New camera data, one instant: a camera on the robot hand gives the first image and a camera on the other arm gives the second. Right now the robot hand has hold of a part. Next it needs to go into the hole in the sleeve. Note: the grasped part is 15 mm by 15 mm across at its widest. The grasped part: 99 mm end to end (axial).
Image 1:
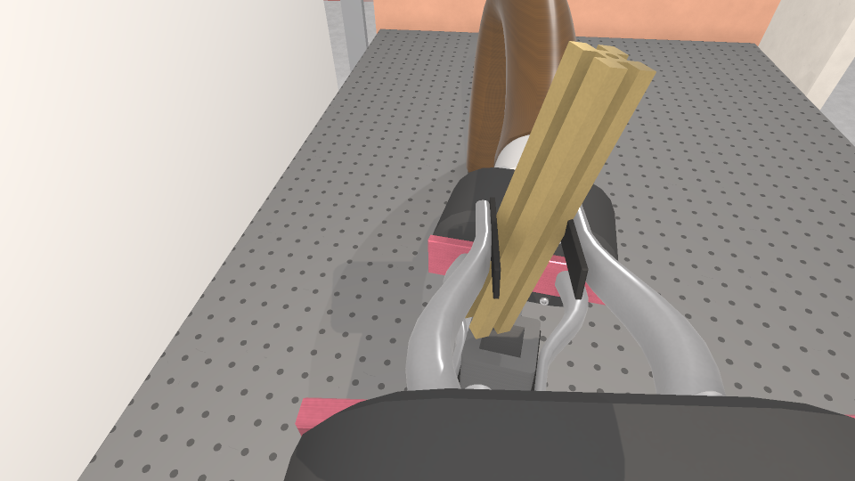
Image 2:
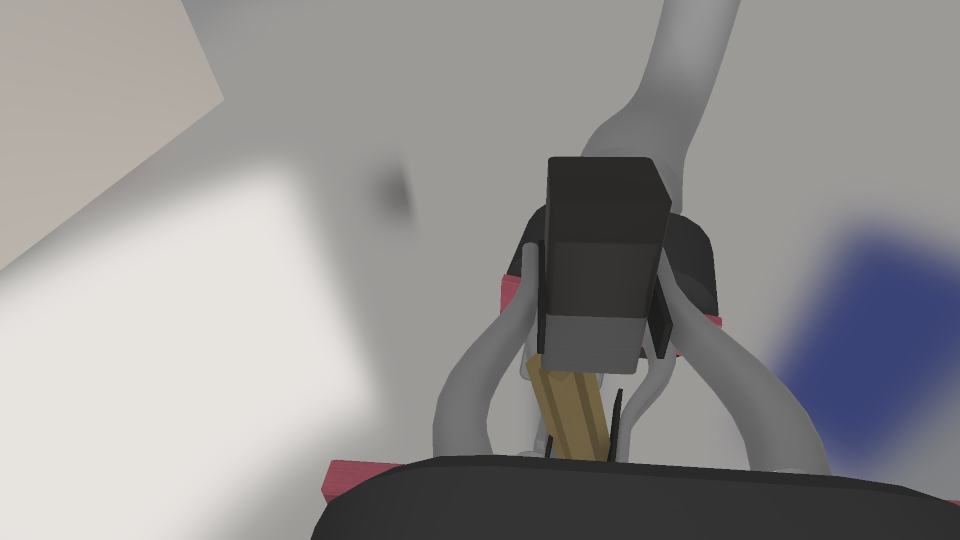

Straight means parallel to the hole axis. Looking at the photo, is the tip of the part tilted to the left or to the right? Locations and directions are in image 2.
To the left.
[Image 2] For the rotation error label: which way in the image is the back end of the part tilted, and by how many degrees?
Right, 14°
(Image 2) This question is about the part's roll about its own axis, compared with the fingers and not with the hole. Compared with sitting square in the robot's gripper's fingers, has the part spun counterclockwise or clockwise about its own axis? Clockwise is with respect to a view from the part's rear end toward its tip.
counterclockwise
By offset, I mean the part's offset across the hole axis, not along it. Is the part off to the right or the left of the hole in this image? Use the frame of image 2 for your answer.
The left
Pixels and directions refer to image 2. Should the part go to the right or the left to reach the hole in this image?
The right
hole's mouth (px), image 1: (502, 337)
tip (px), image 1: (483, 319)
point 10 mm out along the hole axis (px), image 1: (505, 319)
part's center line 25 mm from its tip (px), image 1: (505, 273)
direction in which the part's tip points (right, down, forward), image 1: [-0.22, 0.74, 0.64]
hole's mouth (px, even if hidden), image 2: (585, 339)
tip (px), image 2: (557, 357)
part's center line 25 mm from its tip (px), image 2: (571, 407)
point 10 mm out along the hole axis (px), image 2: (582, 362)
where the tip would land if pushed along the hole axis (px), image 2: (559, 338)
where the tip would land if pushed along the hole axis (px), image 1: (482, 333)
